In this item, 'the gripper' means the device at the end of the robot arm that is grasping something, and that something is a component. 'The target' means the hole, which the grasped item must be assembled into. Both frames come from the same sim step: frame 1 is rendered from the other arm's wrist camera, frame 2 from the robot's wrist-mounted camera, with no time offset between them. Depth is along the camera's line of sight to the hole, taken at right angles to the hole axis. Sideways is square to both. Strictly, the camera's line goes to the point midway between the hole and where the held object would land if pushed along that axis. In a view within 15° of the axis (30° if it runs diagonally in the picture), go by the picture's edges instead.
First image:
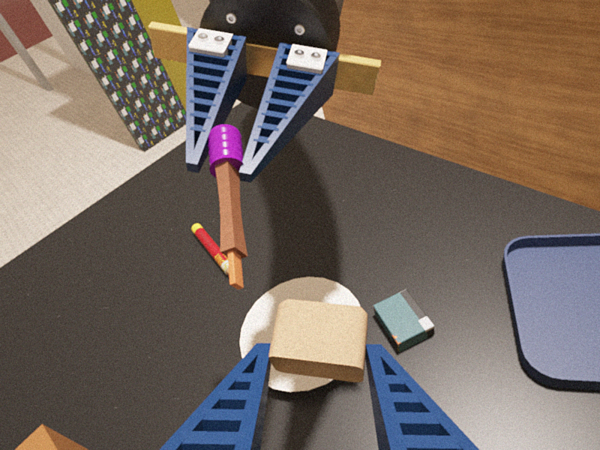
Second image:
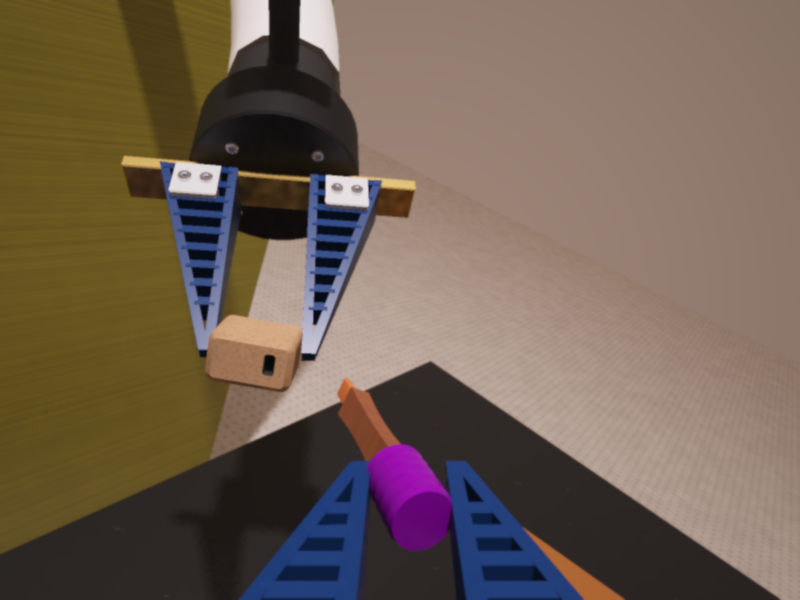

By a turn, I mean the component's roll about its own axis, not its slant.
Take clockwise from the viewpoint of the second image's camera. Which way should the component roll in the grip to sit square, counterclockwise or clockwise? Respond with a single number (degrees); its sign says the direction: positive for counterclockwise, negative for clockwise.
+27.6
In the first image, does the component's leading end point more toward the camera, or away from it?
Toward
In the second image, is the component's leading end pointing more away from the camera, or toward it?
Away
